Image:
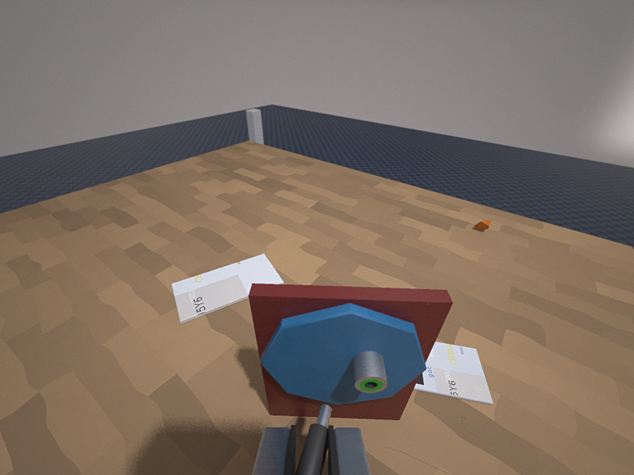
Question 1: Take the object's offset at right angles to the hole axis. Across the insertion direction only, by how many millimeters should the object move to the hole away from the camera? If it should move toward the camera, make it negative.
-18.7 mm
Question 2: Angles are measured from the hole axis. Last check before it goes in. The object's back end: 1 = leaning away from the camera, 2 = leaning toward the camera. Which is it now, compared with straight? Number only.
2
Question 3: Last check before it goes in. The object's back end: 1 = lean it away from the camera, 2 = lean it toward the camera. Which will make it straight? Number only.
1
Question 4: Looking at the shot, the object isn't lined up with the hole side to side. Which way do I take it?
Right
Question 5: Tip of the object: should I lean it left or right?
Left.
